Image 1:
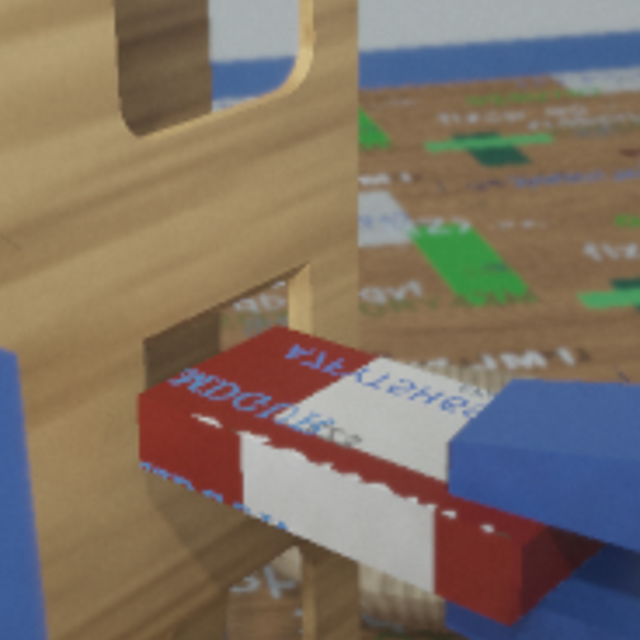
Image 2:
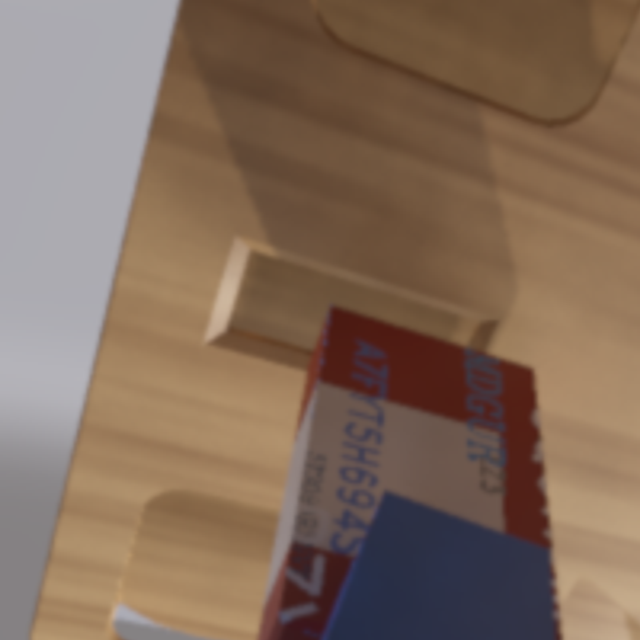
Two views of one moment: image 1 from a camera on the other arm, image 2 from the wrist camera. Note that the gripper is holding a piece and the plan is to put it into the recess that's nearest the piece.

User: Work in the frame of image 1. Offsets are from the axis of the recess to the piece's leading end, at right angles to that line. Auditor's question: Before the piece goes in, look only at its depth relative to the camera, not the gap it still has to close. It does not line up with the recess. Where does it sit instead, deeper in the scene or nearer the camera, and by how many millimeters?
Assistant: Nearer the camera, 5.8 mm
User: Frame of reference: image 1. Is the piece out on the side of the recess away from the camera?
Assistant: No
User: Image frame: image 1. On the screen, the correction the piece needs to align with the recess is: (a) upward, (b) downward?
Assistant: (a) upward
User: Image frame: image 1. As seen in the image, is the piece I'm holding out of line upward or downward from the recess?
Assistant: downward
